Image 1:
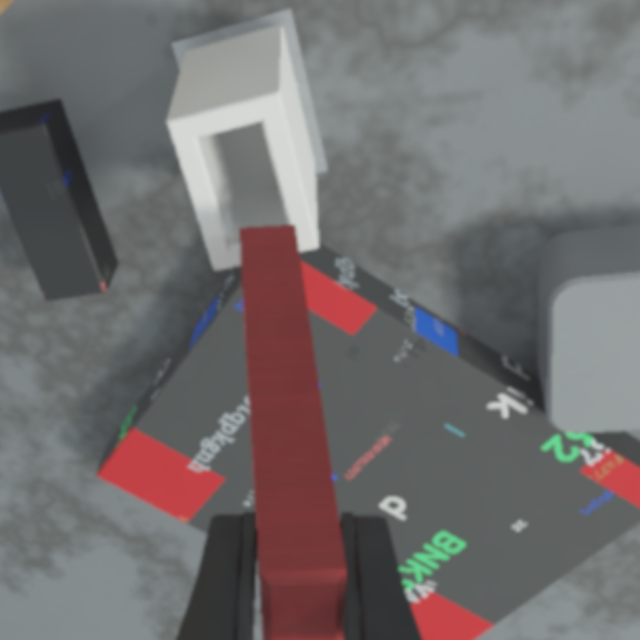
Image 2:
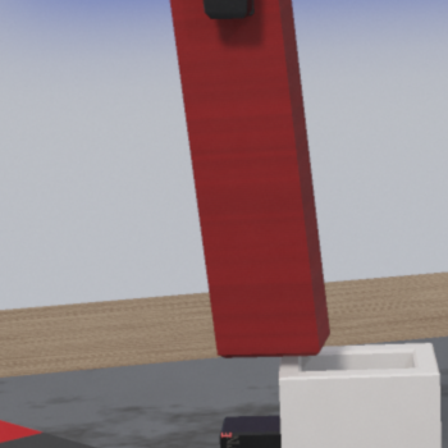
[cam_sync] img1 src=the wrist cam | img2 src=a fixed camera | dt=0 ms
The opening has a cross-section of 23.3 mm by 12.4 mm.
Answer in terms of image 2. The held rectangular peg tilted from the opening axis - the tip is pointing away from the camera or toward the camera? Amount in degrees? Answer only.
3 deg away

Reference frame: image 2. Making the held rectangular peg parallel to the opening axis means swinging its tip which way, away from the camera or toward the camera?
Toward

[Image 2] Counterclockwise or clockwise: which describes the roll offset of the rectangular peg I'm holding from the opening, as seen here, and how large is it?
Clockwise, 13°.
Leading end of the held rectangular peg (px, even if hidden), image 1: (268, 270)
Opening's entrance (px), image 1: (244, 187)
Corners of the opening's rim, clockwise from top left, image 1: (196, 139), (261, 122), (290, 233), (229, 247)
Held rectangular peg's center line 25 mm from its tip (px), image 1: (275, 346)
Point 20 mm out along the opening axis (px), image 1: (240, 236)
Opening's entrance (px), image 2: (357, 359)
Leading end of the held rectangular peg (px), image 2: (274, 349)
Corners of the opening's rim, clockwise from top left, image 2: (301, 353), (412, 349), (415, 367), (301, 370)
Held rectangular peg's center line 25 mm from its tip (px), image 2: (260, 235)
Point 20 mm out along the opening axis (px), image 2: (354, 266)
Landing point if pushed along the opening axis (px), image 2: (275, 363)
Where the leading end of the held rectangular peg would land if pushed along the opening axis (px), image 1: (268, 263)

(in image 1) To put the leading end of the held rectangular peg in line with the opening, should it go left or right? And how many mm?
6 mm left
